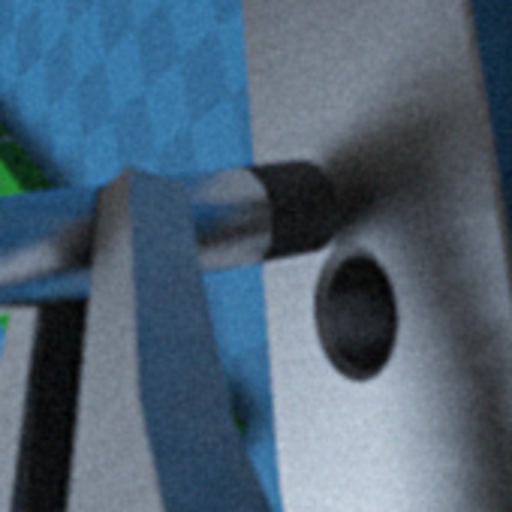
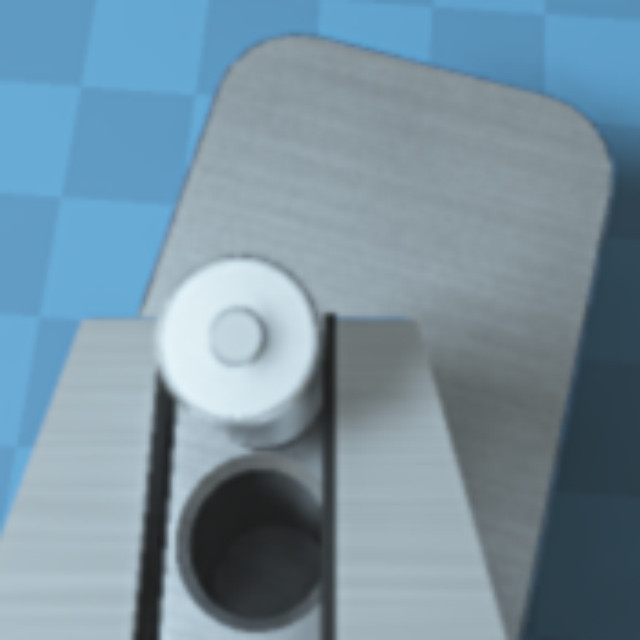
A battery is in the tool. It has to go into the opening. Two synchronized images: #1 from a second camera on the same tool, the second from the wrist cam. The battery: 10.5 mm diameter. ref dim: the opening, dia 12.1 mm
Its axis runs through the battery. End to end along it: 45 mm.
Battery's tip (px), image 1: [308, 205]
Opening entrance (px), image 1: [353, 312]
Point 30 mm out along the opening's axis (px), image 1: [116, 315]
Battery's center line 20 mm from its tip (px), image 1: [169, 227]
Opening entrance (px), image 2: [258, 540]
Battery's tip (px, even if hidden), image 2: [266, 388]
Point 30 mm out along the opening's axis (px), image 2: [236, 470]
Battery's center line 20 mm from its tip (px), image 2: [256, 369]
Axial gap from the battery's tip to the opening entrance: 2.7 mm
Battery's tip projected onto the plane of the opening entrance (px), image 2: [268, 395]
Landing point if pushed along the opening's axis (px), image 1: [326, 206]
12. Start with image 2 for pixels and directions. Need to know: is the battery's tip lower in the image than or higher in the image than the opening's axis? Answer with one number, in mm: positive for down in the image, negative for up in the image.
-12.0
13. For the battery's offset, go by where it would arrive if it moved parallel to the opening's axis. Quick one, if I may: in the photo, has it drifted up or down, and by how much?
Up, 12.0 mm
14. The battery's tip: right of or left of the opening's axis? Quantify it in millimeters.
0.5 mm right
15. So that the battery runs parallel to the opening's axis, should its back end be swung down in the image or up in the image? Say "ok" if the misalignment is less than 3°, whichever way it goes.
Up
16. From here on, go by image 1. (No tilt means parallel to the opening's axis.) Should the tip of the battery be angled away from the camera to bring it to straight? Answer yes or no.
no
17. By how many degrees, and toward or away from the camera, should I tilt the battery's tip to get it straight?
4 degrees, toward the camera.
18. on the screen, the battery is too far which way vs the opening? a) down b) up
b
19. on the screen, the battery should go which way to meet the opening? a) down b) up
a
